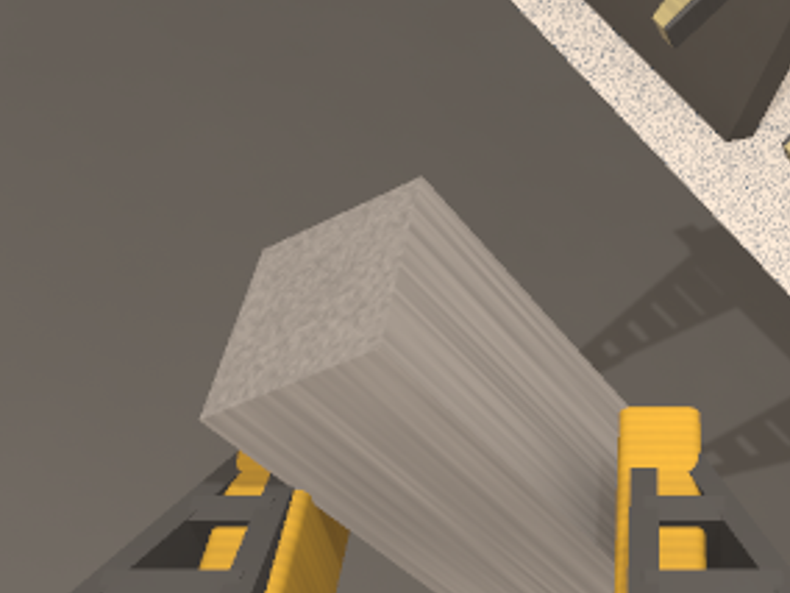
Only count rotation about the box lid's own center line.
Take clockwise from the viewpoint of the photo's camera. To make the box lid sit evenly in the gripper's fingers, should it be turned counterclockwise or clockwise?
clockwise
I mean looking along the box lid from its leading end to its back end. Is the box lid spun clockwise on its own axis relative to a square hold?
yes
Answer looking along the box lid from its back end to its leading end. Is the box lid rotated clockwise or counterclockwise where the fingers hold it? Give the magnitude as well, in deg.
counterclockwise, 29°
